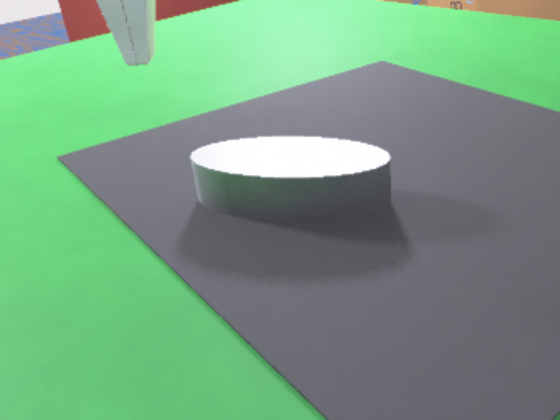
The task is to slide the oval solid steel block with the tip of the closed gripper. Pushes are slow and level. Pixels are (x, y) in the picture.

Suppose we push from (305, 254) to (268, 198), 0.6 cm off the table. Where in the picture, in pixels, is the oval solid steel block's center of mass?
(291, 177)

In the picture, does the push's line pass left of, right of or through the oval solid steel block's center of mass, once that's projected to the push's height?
Left of it

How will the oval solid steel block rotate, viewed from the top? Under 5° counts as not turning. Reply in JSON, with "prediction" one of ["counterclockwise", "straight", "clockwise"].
{"prediction": "clockwise"}
